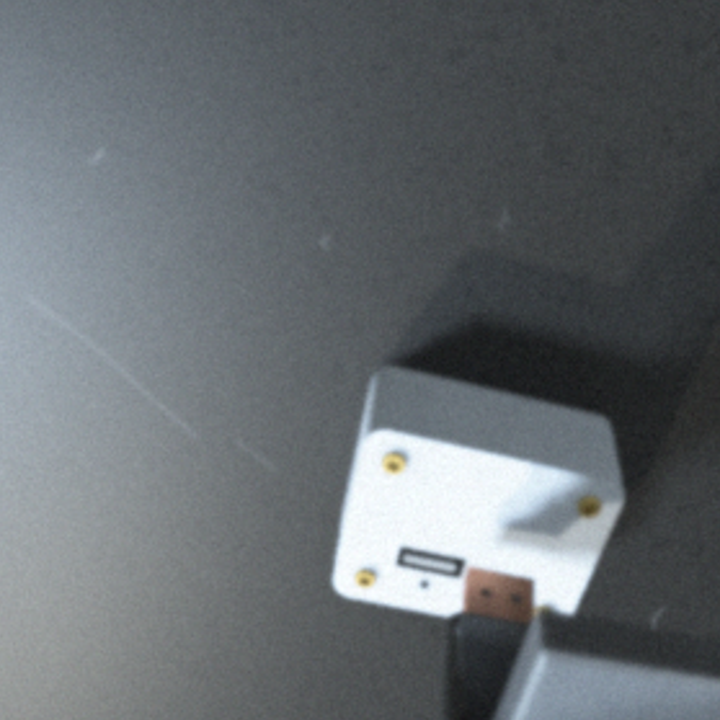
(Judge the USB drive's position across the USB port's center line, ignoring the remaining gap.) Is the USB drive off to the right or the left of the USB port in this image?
The right
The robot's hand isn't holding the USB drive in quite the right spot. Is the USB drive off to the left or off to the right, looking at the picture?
It's off to the right.
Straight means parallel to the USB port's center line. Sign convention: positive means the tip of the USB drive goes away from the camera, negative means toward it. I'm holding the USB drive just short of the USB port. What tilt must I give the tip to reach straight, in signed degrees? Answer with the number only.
8
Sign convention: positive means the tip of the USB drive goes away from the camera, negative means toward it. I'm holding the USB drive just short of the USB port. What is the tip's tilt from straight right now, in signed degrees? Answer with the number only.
-8
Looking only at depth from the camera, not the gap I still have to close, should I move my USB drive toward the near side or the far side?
Toward the far side.
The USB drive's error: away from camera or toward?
Toward the camera.
